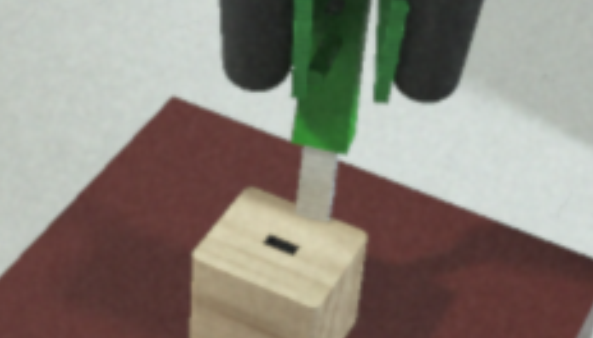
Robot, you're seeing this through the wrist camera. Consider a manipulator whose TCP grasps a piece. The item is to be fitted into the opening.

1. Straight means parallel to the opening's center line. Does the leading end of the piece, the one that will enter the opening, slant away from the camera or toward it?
toward
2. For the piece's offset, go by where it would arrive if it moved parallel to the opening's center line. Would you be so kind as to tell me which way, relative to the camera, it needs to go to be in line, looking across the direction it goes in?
Toward the camera
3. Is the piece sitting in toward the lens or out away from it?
out
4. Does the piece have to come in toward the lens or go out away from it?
in
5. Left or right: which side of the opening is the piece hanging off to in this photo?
right
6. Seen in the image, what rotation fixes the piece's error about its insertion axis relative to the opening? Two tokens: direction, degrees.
clockwise 11
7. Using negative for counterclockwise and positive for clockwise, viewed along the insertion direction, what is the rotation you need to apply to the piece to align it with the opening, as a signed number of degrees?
+11°
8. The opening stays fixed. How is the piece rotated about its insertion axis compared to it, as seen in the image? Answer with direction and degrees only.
counterclockwise 11 degrees
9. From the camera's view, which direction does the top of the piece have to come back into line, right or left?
Left
